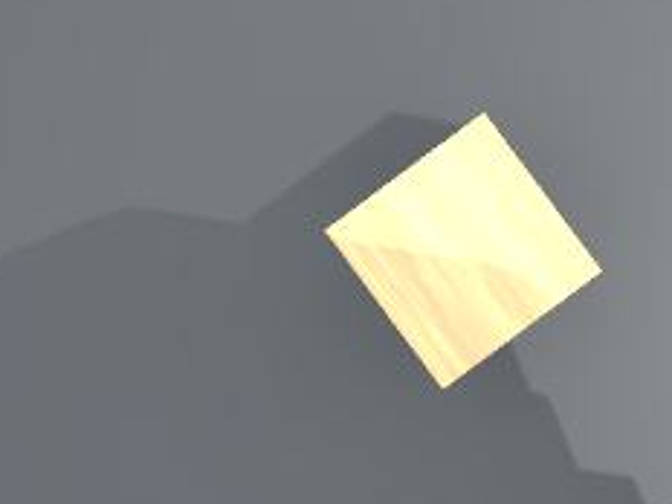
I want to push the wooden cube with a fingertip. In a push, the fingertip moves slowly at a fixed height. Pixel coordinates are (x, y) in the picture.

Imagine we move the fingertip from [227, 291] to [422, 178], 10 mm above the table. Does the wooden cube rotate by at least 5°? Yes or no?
Yes
